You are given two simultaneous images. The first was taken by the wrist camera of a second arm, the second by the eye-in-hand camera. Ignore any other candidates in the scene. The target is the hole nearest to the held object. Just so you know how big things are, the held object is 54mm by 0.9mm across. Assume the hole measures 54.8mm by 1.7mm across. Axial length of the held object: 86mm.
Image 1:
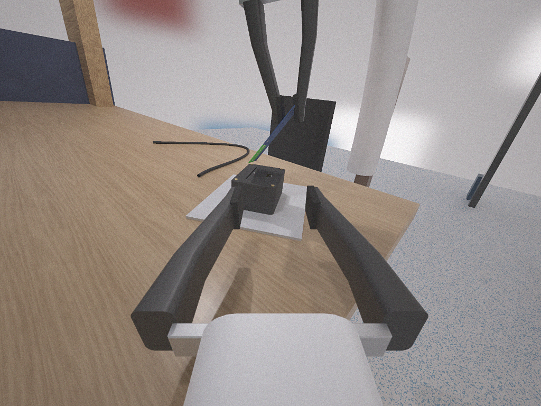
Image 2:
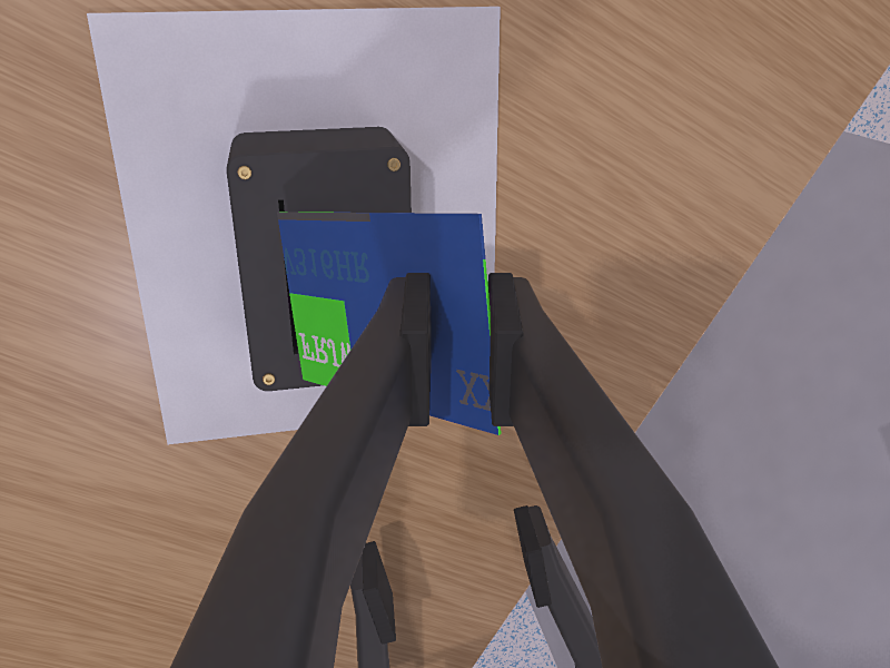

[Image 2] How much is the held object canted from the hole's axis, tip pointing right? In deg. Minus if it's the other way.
-31.9

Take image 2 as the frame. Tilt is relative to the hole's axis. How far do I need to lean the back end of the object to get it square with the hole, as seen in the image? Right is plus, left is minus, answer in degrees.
-31.9°

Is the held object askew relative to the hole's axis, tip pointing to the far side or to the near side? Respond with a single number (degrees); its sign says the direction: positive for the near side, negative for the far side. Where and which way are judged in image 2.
-13.7

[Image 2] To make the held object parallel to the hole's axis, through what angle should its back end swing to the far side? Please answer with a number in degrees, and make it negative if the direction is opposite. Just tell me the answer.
13.7

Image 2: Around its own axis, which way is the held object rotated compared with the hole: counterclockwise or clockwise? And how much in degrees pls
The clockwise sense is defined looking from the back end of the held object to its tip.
0.0 degrees

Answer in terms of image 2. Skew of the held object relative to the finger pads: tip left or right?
left
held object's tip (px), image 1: (252, 161)
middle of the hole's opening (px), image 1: (251, 172)
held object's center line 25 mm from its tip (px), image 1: (264, 147)
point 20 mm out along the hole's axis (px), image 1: (252, 158)
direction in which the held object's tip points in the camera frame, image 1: [-0.64, 0.72, 0.26]
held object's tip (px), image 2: (291, 297)
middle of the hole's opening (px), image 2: (288, 280)
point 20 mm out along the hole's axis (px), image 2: (290, 303)
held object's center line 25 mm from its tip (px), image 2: (338, 305)
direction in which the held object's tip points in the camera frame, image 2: [-0.69, -0.12, 0.71]
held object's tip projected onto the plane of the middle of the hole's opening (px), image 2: (289, 280)
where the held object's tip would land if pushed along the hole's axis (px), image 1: (251, 172)
